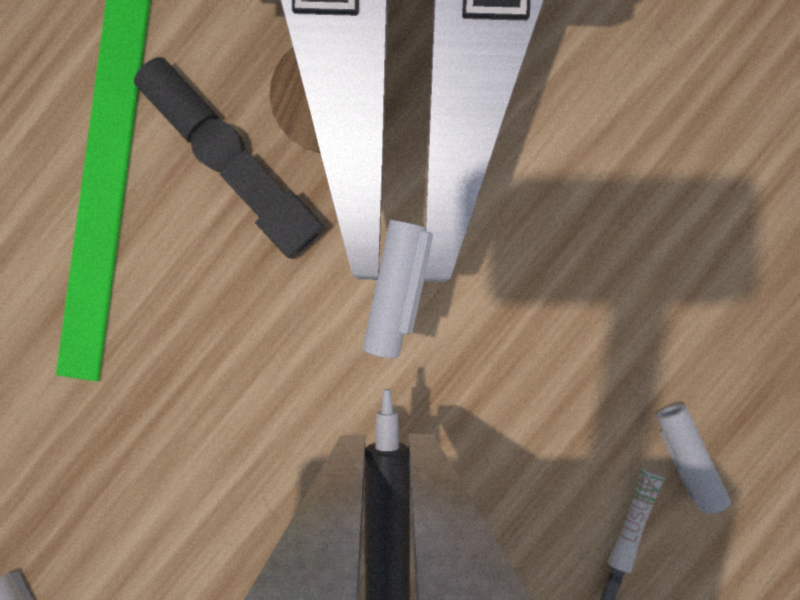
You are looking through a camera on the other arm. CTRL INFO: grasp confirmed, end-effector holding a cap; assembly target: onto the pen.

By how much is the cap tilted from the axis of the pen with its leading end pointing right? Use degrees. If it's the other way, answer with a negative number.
-12
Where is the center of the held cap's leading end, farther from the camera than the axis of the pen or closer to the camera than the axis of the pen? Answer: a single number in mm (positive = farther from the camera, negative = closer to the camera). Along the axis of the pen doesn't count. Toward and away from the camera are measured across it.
-5
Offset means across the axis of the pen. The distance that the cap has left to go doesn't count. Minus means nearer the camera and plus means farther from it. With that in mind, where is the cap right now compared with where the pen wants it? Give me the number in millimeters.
-5 mm
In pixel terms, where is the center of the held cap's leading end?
(380, 353)
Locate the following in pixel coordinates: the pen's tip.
(387, 389)
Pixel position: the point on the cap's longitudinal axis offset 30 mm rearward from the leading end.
(403, 247)
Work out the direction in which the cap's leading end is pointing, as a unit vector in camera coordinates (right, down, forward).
[-0.21, 0.97, 0.09]
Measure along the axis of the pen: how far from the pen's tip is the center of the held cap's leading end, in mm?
11 mm
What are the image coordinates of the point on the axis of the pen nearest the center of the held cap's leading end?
(386, 350)
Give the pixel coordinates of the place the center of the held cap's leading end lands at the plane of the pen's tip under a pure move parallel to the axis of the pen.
(380, 393)
